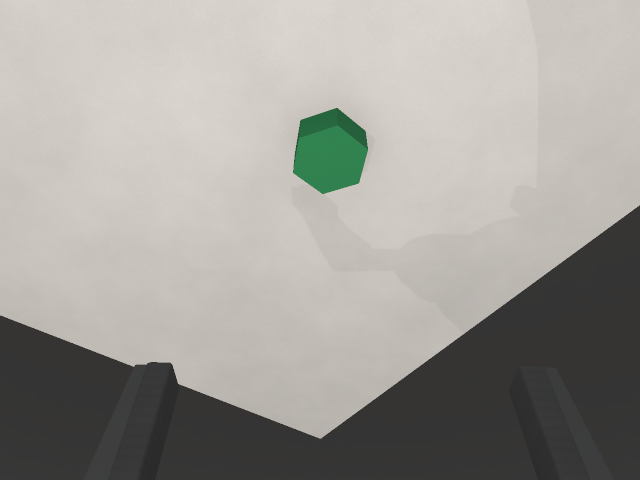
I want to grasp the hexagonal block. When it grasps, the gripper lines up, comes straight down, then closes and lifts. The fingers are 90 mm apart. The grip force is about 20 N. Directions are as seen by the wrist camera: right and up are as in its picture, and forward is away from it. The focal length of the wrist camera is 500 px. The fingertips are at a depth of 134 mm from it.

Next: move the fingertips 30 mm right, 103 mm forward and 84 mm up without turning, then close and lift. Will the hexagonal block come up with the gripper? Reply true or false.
false
